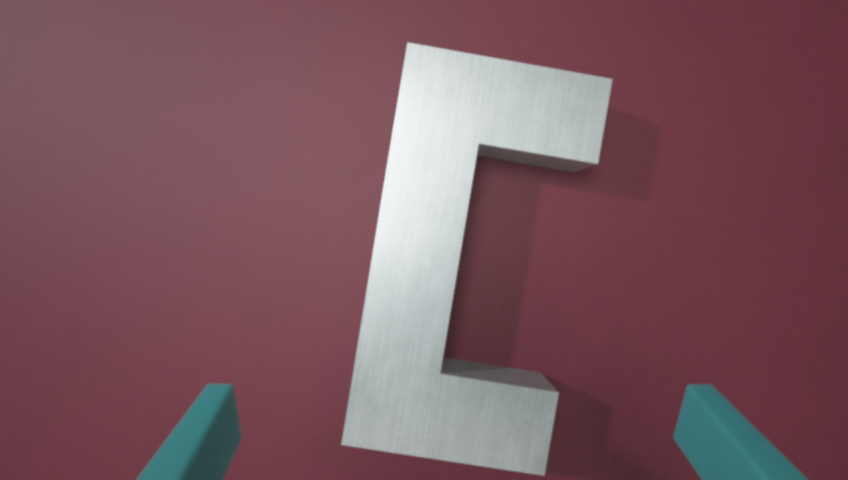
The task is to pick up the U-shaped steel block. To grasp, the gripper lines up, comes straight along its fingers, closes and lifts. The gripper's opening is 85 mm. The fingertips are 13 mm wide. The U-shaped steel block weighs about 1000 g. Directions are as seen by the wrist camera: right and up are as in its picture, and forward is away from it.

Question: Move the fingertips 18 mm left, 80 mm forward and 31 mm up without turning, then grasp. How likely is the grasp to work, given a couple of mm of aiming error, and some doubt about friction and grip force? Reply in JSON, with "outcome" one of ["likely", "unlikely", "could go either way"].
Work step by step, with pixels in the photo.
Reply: Open fingertips: (275, 244) and (513, 246)
Their height above the table: 7 mm
Way in: clear.
The fingers overlap it by 18 mm from their tips.
Width at the pads: 29 mm
Once gripped, the pads press on it about 5° from head-on.
Weight: about 1000 g
Center of mass: (452, 256)
The pads can hold that.
Answer: {"outcome": "likely"}

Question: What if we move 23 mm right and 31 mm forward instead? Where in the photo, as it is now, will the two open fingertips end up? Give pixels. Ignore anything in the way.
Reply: (376, 368) and (704, 369)

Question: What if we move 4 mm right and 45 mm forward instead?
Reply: (313, 355) and (611, 356)

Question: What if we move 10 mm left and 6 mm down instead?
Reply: (183, 443) and (626, 443)

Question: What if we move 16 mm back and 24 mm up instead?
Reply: (197, 297) and (734, 300)

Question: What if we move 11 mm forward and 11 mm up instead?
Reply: (257, 341) and (653, 343)
